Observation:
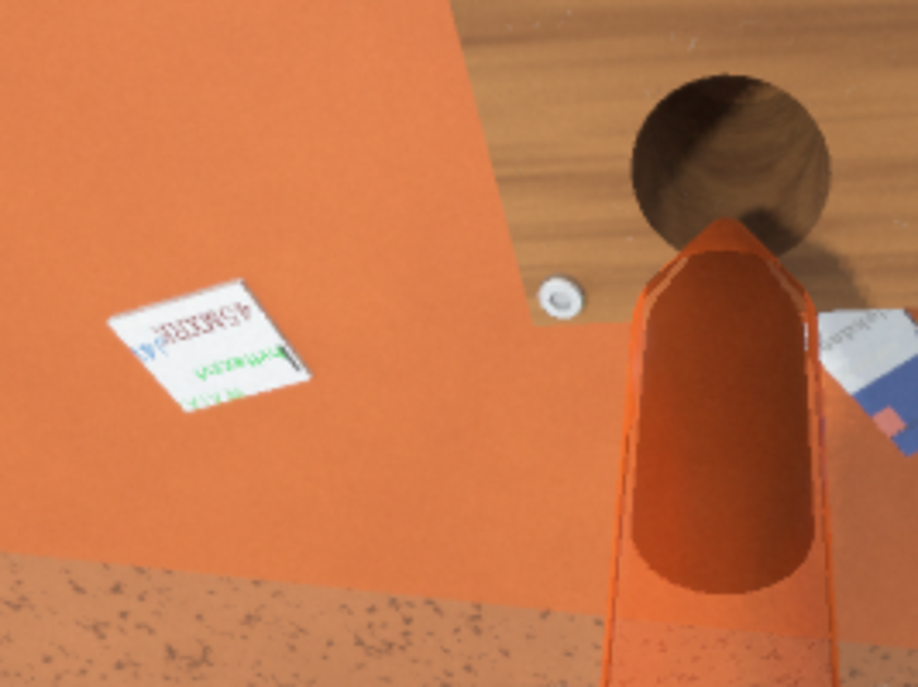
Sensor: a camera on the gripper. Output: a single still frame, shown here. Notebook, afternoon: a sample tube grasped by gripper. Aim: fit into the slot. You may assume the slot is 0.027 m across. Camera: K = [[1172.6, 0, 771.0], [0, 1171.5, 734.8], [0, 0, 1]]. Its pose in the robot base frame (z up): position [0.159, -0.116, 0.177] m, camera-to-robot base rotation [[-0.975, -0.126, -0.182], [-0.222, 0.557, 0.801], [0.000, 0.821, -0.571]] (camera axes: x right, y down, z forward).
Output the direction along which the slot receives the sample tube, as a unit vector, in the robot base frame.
[0.00, 0.00, -1.00]

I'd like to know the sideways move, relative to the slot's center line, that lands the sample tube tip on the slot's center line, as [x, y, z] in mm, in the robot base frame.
[0.9, -7.8, 0.0]

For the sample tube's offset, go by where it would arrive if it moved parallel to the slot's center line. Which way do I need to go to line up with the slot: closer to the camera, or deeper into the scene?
Closer to the camera.

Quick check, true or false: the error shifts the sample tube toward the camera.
False

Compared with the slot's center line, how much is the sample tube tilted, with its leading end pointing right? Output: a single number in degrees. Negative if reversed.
-1

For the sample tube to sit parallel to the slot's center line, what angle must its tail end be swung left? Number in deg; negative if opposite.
+1

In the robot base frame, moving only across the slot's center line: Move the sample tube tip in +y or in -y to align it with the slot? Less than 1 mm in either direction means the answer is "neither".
-y

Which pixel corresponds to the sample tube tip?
x=726, y=237

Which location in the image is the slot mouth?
x=731, y=177

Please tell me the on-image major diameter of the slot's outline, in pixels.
200

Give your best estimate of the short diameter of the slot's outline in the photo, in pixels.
190

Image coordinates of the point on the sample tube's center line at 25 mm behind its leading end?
x=725, y=351

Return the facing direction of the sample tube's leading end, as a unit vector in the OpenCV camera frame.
[-0.01, -0.82, 0.57]

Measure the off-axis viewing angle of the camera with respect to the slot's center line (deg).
30

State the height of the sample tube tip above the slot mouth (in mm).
1.7

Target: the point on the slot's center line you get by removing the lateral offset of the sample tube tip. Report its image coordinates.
x=730, y=184

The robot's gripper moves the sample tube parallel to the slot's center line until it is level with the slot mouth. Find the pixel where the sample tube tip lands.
x=727, y=230
